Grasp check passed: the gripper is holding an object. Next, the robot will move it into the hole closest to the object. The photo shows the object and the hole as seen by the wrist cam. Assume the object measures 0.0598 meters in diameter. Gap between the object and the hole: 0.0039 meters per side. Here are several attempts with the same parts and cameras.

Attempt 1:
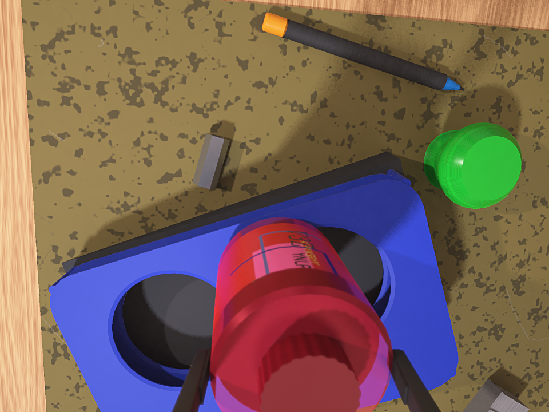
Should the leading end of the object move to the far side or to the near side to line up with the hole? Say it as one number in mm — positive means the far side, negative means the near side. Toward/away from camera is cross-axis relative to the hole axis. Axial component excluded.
14.4
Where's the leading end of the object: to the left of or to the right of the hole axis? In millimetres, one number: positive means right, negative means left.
-22.2
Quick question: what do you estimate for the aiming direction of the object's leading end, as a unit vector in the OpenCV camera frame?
[-0.10, -0.25, 0.96]
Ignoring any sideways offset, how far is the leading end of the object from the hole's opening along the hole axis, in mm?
4.3 mm

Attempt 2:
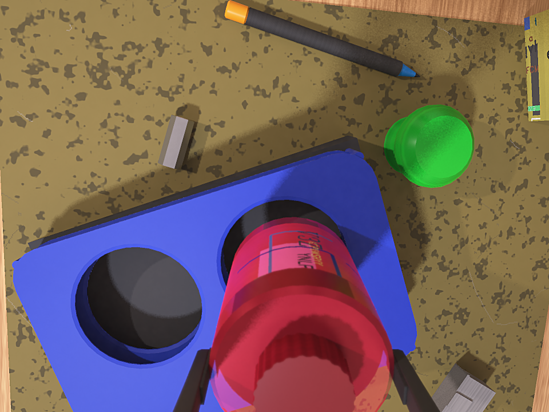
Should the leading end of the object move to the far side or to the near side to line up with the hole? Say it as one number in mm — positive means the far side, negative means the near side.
-1.6
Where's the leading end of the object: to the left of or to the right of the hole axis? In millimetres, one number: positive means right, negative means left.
2.8
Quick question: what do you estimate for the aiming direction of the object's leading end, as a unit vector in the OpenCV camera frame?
[0.00, -0.25, 0.97]
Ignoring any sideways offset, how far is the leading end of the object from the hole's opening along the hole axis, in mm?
12.6 mm

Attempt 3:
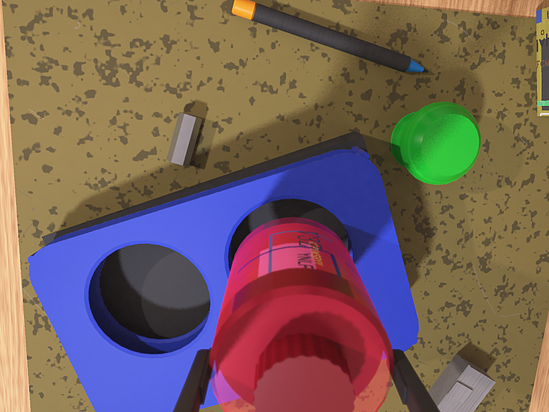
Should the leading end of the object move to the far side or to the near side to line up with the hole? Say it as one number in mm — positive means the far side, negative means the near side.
0.0
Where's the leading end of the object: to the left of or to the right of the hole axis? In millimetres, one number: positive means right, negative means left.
0.0
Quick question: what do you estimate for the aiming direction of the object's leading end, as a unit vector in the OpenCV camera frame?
[0.00, -0.25, 0.97]
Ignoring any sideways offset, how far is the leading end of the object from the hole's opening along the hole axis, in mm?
18.3 mm

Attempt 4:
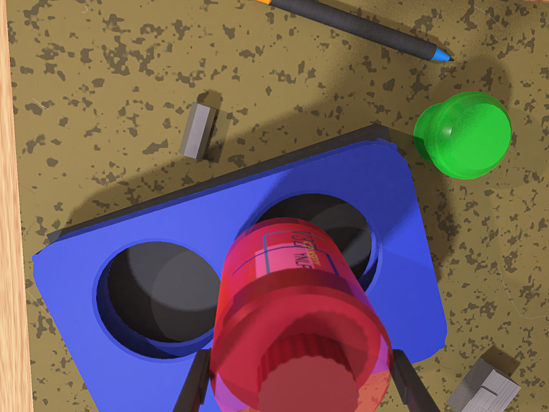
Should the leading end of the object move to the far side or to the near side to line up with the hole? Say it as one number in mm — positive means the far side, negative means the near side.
-3.7
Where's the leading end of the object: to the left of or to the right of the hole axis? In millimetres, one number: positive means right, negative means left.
-15.2
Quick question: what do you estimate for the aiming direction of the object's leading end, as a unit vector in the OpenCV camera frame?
[-0.06, -0.25, 0.96]
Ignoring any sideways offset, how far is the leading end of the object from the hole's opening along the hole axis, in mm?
5.6 mm

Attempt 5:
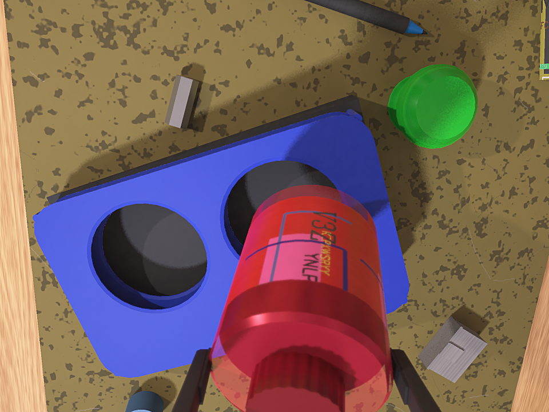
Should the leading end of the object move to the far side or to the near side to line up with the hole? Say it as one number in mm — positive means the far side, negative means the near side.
3.1
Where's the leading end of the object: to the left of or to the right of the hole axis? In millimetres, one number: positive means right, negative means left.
13.9
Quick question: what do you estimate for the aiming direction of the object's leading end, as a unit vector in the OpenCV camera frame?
[0.13, -0.53, 0.83]
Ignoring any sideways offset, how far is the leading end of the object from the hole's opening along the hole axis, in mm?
33.3 mm

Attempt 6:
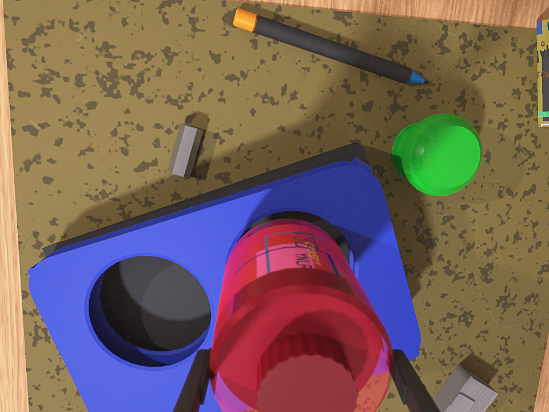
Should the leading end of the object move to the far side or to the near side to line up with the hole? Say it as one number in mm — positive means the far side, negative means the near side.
5.3
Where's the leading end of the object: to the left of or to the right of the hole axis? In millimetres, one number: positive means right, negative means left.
-3.4
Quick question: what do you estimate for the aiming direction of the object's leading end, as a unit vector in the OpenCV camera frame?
[-0.05, -0.24, 0.97]
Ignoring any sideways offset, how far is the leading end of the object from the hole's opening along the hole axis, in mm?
15.9 mm
